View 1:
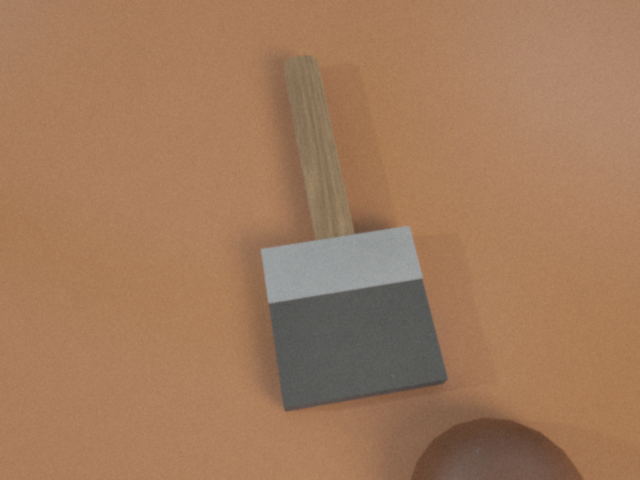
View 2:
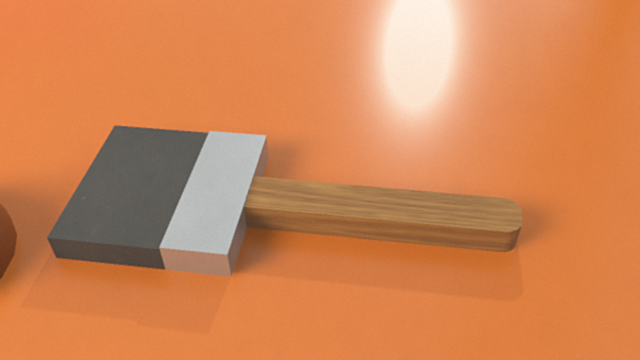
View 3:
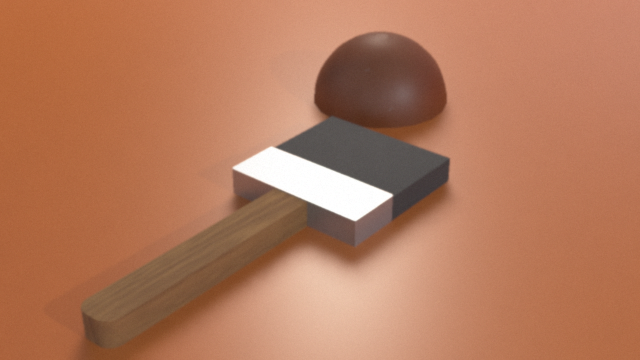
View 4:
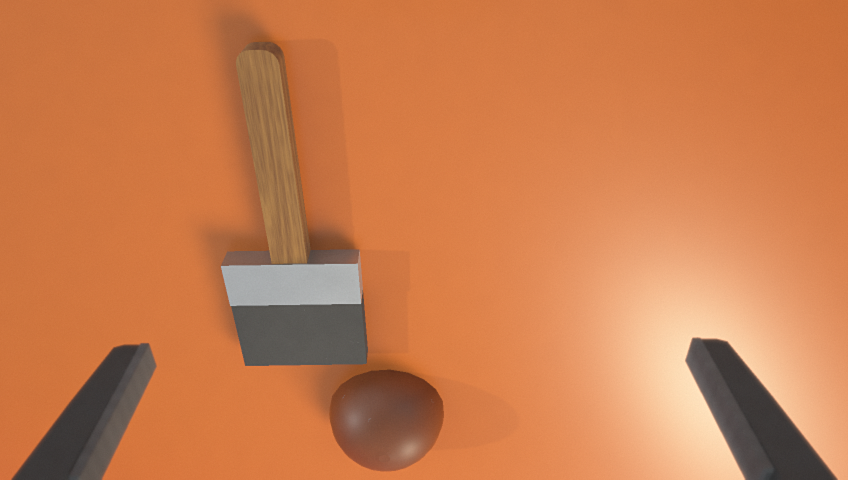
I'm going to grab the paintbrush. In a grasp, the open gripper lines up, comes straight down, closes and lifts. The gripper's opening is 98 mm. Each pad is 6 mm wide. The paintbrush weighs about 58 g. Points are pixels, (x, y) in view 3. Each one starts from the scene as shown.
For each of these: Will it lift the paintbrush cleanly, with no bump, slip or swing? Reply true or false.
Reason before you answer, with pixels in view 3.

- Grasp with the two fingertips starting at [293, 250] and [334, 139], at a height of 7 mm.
Way in: a finger hits the paintbrush at [329, 128].
Answer: false

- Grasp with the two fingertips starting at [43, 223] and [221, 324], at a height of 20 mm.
Way in: clear.
Between the pads: nothing. They close 8 mm short of it.
Answer: false
